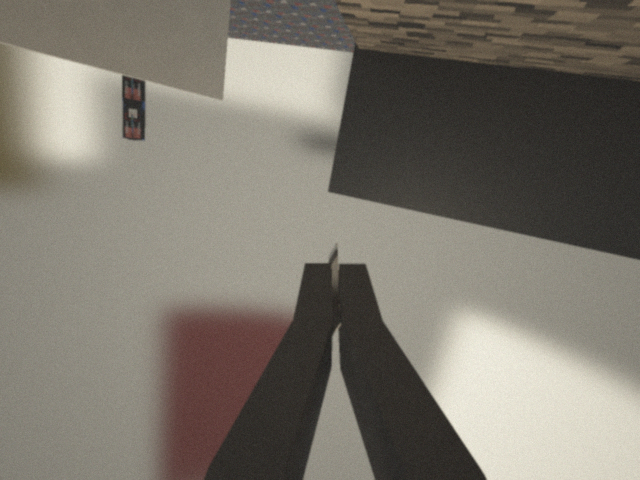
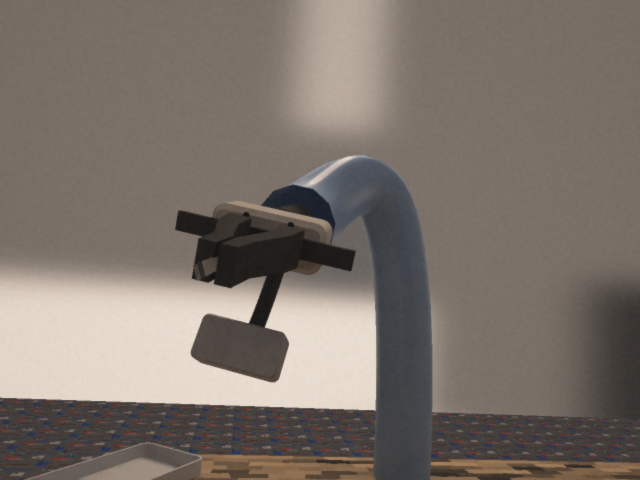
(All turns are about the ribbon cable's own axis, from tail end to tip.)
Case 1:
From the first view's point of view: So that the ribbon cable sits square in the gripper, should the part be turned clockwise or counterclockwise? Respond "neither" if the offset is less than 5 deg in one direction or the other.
counterclockwise

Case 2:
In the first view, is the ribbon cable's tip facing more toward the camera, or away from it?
away

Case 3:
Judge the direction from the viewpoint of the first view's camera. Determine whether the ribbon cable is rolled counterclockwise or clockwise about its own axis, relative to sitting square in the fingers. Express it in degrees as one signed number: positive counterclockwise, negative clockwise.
-25

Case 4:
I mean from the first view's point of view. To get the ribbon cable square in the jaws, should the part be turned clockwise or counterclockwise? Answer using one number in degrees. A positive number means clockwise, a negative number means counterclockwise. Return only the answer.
-25
